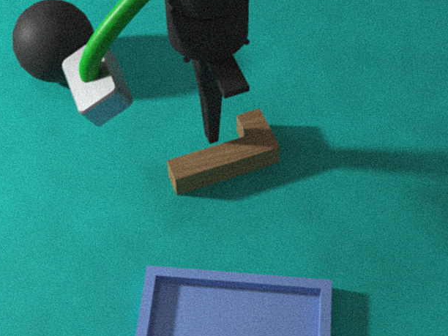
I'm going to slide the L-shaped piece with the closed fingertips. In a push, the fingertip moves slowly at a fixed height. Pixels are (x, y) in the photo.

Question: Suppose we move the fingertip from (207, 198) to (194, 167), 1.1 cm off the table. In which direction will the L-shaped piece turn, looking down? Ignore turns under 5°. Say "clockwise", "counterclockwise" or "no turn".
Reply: clockwise
